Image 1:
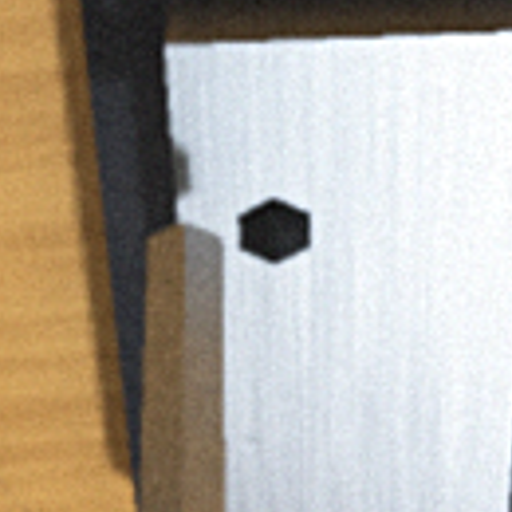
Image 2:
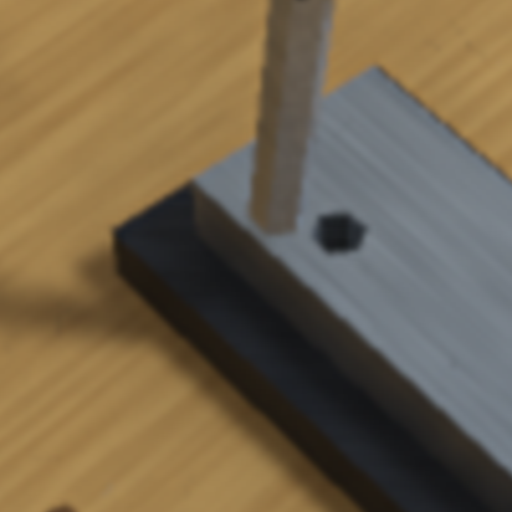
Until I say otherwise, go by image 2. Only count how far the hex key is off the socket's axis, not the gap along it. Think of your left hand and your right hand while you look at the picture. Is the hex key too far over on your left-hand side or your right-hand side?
It's too far over on the left-hand side.
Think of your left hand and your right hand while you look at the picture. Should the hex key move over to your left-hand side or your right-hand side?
It should move over to the right-hand side.
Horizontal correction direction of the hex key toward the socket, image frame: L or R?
R
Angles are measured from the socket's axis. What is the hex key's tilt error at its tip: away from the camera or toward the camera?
The tip is off by 5° away from the camera.
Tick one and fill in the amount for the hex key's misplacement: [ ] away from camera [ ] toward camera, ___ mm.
Toward camera, 3.3 mm
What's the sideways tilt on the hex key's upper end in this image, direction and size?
Right, 5°
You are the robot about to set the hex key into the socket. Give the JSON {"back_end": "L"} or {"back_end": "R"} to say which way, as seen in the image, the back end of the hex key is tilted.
{"back_end": "R"}
